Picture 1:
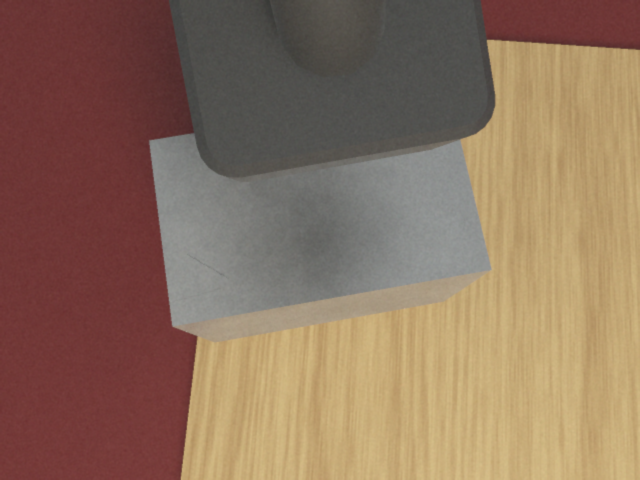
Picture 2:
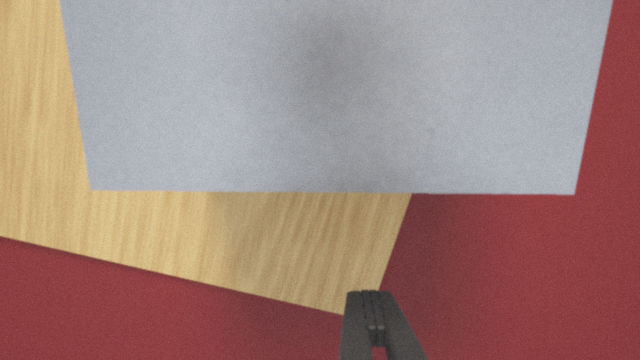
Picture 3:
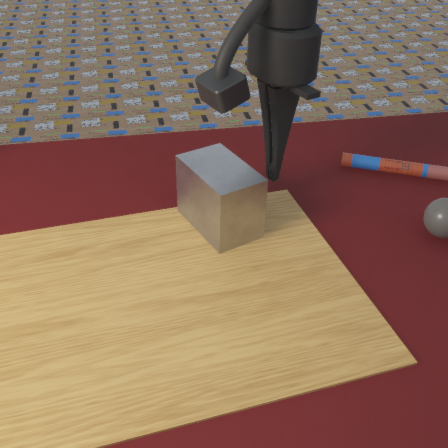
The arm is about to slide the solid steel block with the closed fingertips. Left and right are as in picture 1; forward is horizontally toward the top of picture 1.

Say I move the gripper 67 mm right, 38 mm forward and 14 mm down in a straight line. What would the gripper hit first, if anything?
Nothing
